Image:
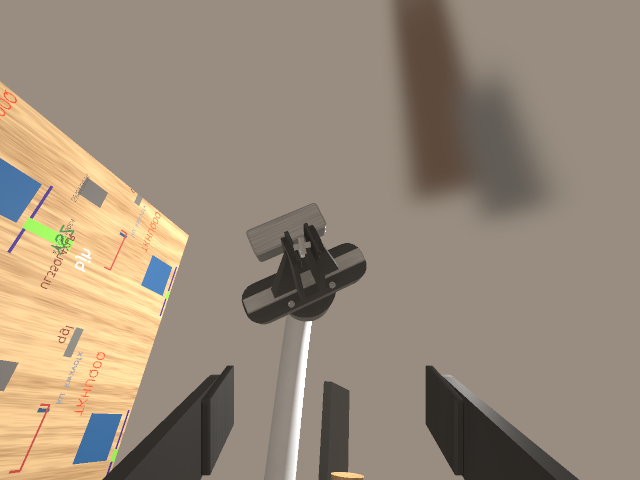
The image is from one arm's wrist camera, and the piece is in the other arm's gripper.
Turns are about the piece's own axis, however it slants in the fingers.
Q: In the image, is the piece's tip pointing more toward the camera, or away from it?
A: toward

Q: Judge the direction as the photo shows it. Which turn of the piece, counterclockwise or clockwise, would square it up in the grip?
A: counterclockwise
